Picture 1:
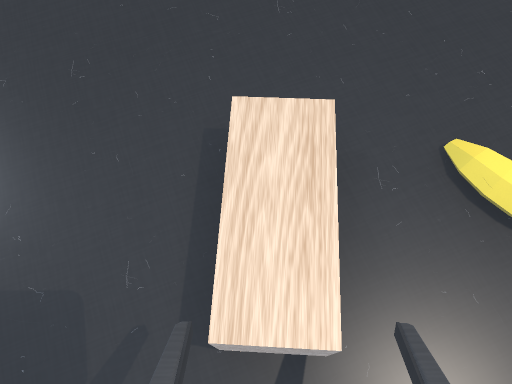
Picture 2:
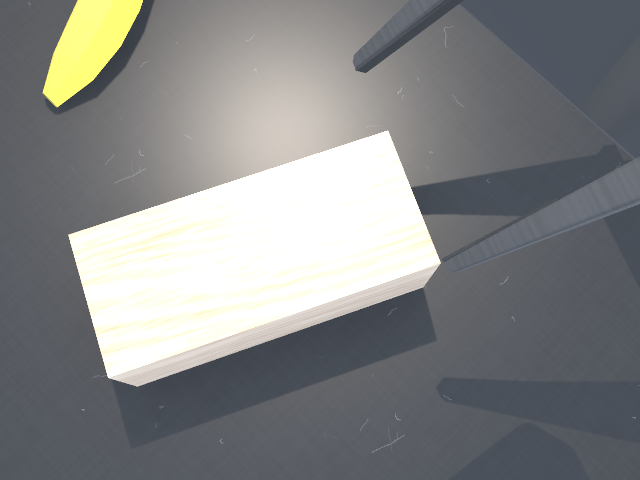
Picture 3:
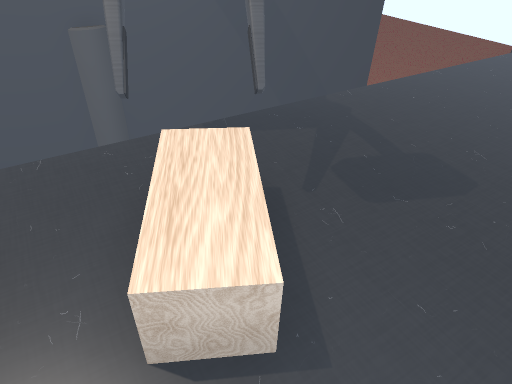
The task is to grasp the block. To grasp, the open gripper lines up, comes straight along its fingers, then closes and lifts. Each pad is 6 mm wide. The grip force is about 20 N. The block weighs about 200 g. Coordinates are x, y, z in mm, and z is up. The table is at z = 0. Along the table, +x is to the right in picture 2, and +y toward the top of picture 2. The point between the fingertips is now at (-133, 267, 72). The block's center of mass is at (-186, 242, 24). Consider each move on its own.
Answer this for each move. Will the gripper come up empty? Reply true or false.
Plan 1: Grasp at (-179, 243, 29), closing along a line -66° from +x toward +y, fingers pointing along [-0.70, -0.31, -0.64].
false
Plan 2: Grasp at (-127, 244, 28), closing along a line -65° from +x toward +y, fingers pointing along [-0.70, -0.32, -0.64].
true
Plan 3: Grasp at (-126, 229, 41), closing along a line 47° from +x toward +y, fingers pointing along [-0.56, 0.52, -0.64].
true
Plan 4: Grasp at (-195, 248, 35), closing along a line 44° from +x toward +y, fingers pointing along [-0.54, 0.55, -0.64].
true
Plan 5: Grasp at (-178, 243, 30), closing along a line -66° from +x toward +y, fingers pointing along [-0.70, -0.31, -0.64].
false
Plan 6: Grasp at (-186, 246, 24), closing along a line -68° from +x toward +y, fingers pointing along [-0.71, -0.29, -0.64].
false
